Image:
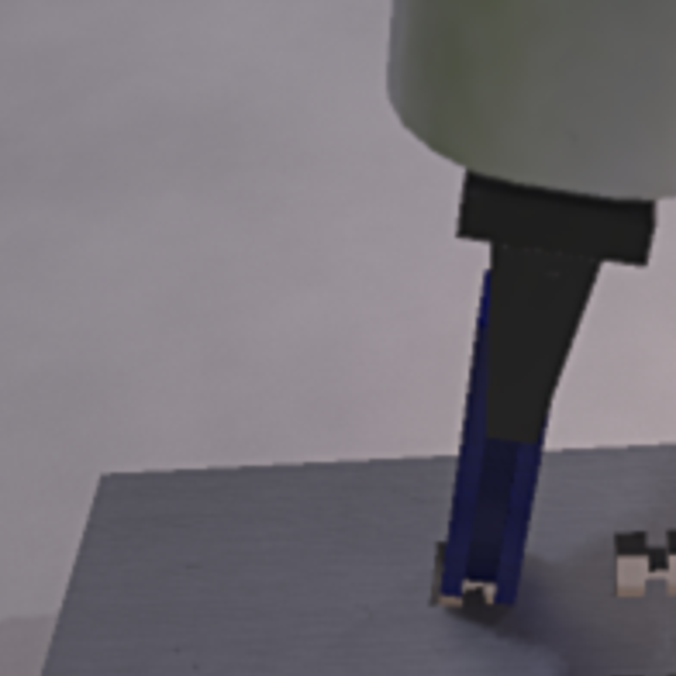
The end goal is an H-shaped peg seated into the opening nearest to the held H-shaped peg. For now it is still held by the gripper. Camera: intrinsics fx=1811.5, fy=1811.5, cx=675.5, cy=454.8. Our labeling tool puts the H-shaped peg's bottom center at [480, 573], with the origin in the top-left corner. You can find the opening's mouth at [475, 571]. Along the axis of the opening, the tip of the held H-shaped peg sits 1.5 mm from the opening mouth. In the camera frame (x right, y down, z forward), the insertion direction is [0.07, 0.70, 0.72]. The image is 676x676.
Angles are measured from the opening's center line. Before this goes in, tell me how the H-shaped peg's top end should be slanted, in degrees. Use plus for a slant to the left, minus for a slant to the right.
+14°
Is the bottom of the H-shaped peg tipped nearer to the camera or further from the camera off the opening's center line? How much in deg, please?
further, 5 degrees
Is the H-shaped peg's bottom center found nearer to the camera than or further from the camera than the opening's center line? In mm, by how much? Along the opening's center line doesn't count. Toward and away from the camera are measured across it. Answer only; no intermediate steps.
nearer, 1.9 mm
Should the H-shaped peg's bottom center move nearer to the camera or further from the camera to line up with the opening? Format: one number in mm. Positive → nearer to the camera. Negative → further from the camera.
-1.9
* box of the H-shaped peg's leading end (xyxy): [442, 542, 518, 603]
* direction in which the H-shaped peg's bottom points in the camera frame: [-0.18, 0.67, 0.72]
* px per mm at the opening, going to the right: 6.6
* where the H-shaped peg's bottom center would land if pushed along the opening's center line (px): [482, 579]
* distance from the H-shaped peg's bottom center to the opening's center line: 2.1 mm
